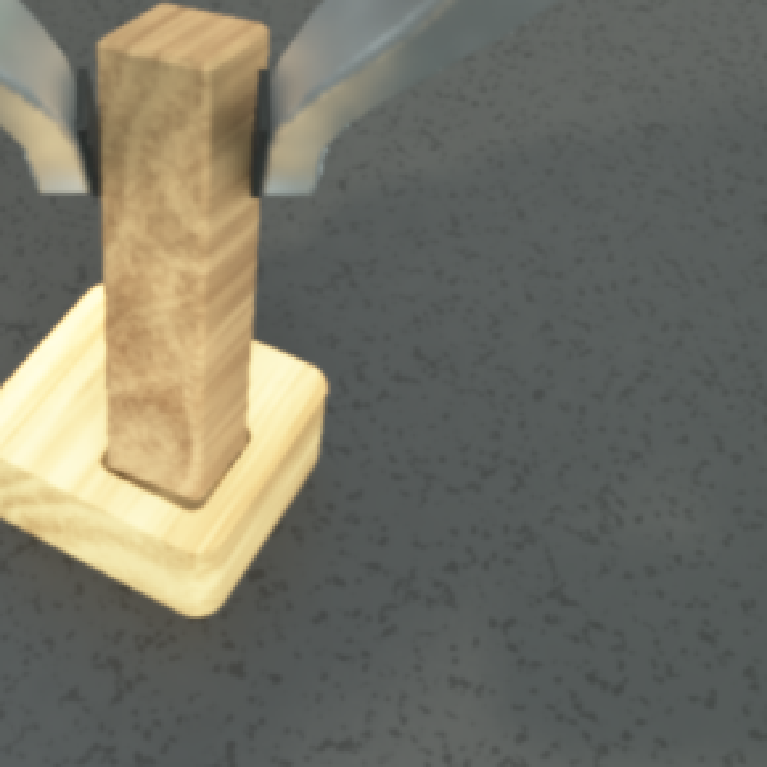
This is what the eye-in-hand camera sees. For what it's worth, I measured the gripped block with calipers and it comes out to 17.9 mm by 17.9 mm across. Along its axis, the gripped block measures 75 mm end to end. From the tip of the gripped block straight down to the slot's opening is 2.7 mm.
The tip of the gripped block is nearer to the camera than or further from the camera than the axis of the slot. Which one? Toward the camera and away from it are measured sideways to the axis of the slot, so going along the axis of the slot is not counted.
Nearer
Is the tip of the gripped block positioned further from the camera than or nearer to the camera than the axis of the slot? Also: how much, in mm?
Nearer, 3.9 mm
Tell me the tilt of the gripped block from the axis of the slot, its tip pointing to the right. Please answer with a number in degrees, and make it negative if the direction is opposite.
-1
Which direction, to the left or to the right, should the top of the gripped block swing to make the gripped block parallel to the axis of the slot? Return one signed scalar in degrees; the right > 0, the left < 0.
-1
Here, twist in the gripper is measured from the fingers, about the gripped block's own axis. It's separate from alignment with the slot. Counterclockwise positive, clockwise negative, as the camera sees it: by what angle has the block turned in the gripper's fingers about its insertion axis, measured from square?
-29°
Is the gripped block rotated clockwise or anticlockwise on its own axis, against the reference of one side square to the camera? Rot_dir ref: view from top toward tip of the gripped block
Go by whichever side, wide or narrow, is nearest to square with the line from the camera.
Clockwise
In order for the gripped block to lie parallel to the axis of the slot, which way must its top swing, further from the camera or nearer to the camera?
Nearer
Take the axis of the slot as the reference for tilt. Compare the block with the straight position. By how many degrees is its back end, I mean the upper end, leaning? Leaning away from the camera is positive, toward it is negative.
+14°
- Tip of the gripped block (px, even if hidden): (178, 457)
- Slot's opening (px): (176, 448)
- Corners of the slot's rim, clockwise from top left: (156, 385), (257, 432), (197, 516), (93, 465)
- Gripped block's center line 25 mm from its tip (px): (179, 336)
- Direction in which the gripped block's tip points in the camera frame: [0.00, 0.81, 0.59]
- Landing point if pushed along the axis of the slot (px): (178, 466)
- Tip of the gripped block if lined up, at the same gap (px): (176, 439)
